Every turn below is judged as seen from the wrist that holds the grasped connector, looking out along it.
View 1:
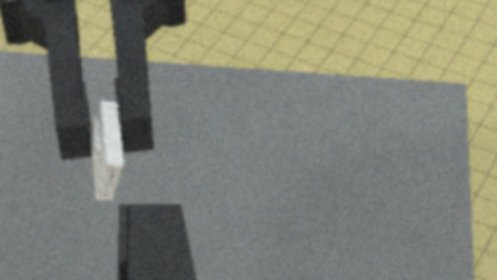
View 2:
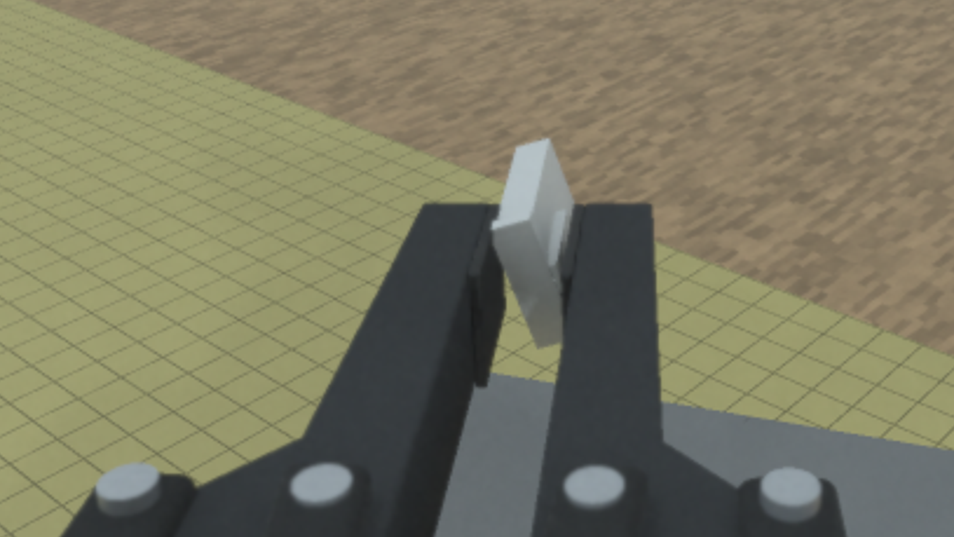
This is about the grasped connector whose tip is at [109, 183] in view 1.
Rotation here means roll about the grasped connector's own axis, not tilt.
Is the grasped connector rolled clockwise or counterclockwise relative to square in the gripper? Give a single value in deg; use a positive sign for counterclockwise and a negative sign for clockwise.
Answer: 17
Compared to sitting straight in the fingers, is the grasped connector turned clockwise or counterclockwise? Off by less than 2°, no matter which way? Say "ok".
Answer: Counterclockwise
